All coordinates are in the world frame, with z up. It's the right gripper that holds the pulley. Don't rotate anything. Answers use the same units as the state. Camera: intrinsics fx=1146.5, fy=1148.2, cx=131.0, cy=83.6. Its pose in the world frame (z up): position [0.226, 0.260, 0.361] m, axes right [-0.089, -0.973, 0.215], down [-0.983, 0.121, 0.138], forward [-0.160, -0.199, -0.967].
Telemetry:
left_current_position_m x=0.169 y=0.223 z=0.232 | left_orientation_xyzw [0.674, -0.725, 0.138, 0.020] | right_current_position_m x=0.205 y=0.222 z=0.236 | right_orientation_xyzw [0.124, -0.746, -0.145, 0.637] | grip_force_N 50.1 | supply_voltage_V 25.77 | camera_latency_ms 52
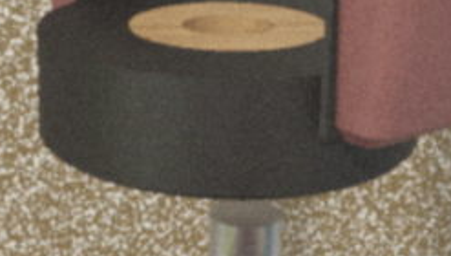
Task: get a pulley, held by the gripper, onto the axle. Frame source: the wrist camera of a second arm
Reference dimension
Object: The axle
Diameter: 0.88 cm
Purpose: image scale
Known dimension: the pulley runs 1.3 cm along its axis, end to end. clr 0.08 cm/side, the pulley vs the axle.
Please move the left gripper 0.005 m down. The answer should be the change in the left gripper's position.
x=0.000 y=0.000 z=-0.005
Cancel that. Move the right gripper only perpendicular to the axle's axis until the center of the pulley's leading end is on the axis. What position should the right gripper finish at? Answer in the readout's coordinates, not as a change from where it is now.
x=0.205 y=0.219 z=0.236
